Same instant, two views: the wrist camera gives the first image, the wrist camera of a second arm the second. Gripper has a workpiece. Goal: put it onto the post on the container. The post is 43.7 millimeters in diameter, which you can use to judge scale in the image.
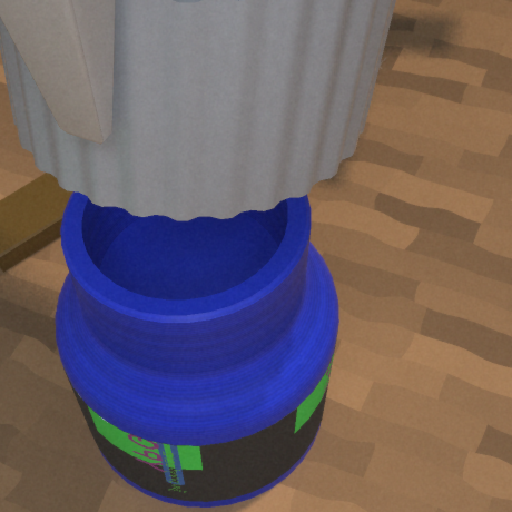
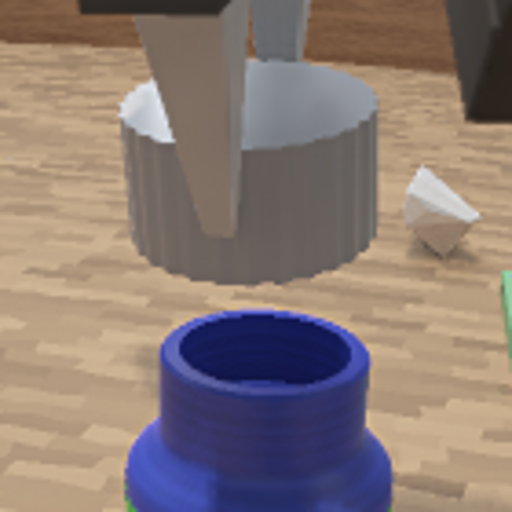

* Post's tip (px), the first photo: (183, 215)
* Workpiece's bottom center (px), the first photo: (188, 101)
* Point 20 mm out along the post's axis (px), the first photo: (172, 123)
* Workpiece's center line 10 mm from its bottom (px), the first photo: (190, 32)
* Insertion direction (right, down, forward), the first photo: [0.12, 0.47, 0.87]
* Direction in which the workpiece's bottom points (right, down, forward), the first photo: [0.02, 0.57, 0.82]
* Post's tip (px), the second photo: (265, 348)
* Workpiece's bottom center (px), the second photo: (254, 226)
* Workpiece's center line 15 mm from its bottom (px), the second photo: (251, 157)
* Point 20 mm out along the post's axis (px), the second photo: (269, 257)
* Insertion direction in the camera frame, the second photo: [-0.01, 0.90, 0.43]
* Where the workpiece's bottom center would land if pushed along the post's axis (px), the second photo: (249, 344)
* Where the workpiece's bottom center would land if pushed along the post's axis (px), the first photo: (199, 225)

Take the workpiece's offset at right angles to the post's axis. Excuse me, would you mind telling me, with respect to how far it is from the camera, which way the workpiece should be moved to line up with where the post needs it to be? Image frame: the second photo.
Nearer the camera

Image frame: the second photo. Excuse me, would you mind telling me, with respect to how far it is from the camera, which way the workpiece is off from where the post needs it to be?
Too far from the camera

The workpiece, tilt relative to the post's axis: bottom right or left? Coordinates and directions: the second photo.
Right

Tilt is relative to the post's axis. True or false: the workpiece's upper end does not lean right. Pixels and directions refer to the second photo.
true

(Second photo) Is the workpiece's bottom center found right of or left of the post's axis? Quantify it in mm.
Left, 3.3 mm

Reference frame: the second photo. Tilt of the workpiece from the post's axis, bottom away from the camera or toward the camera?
Away

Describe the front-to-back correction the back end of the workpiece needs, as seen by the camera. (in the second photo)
Leaning away from the camera

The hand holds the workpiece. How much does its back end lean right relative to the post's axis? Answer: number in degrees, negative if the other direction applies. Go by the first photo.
6.0

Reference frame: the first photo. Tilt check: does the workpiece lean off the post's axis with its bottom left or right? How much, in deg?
Left, 6.0°
